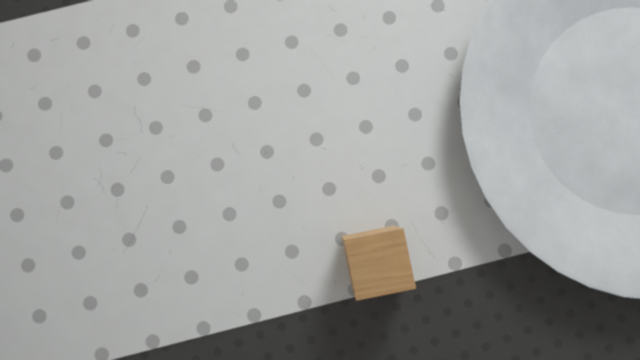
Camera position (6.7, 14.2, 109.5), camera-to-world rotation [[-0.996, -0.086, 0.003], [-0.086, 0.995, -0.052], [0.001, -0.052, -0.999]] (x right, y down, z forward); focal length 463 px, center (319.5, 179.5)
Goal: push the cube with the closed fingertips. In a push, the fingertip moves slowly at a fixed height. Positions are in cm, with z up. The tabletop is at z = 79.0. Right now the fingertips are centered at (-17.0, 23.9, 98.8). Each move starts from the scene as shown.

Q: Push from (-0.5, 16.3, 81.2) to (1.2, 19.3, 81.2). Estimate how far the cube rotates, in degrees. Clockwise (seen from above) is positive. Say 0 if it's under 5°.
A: 34

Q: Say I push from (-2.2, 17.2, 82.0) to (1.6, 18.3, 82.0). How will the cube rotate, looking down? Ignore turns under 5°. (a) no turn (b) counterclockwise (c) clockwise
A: c

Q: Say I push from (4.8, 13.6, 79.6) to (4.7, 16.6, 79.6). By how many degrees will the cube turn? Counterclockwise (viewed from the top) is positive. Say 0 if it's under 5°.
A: 28
